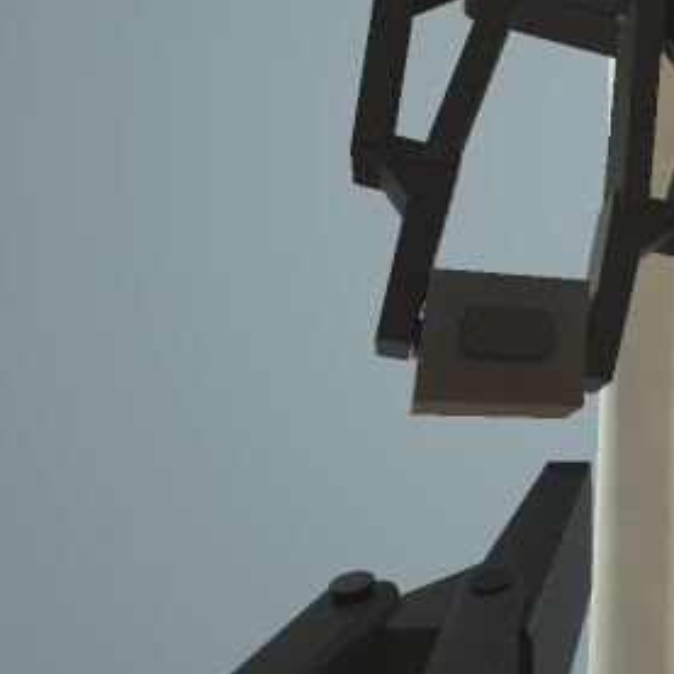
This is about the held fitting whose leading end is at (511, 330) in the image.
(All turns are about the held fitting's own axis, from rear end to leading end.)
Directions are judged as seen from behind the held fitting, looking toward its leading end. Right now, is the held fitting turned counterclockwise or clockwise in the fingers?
clockwise
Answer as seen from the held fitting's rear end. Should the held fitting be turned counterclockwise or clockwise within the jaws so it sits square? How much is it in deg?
8 degrees counterclockwise
